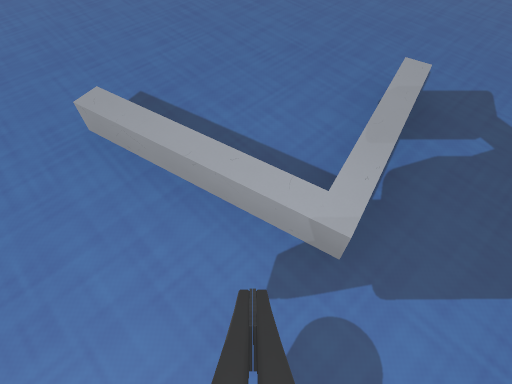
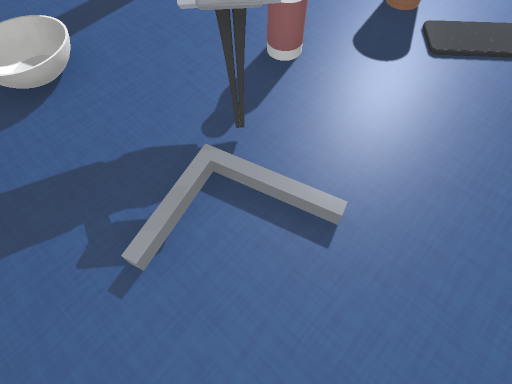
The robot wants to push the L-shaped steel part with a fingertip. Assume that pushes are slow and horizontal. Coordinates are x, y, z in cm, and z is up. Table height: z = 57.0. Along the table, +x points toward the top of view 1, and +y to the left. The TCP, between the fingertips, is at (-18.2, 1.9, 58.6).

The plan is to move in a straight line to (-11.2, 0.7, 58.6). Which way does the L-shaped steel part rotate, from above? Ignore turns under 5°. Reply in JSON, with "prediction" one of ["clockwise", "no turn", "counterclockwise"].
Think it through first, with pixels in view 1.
The push goes from (252, 306) to (279, 159).
In view 1, it goes mostly up.
The center of mass is at (285, 147). Projected to the push's height, it's at (286, 140).
The push's line passes through the center of mass.
Pushing up, through the center of mass, slides it with almost no turn.
Answer: {"prediction": "no turn"}

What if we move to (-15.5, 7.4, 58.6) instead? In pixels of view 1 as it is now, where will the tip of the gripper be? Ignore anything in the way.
(119, 237)
